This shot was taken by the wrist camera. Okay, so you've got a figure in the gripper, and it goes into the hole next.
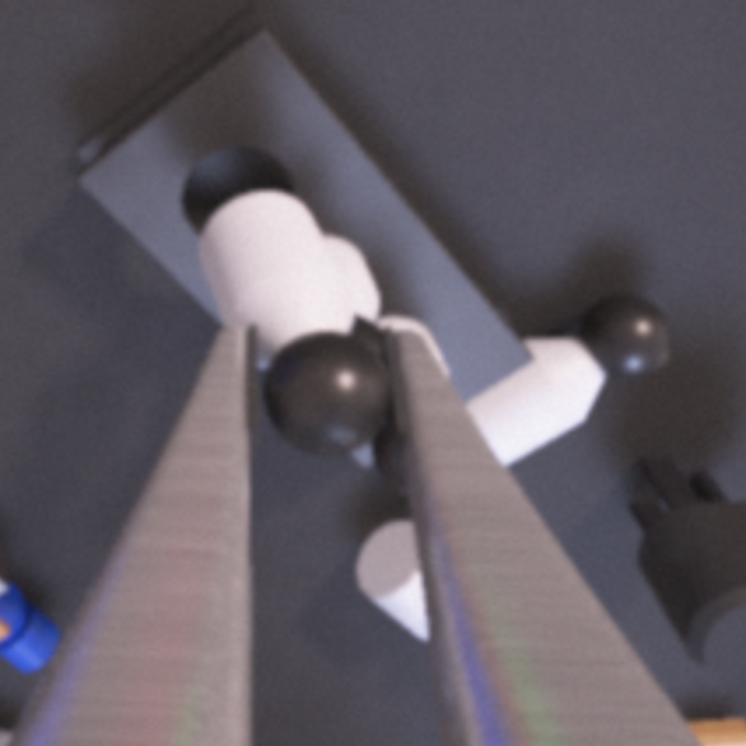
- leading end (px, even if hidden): (255, 241)
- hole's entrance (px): (237, 198)
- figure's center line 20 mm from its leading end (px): (294, 323)
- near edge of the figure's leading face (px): (245, 196)
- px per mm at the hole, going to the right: 6.1
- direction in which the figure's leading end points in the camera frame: [-0.18, -0.56, 0.81]
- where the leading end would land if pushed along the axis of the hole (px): (243, 194)
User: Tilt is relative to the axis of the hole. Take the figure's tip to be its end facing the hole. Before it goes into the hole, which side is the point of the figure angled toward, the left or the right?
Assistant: It's angled toward the left.
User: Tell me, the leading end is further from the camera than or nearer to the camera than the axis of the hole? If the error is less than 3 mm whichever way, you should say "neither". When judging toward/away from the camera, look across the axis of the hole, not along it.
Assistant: neither
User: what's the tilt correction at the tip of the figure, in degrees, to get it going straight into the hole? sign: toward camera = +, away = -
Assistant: -7°
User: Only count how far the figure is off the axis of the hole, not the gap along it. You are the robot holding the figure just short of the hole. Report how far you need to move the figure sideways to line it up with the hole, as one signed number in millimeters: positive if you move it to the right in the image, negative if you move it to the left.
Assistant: -1.1 mm
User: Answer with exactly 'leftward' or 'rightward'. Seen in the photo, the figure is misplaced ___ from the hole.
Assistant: rightward
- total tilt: 9°
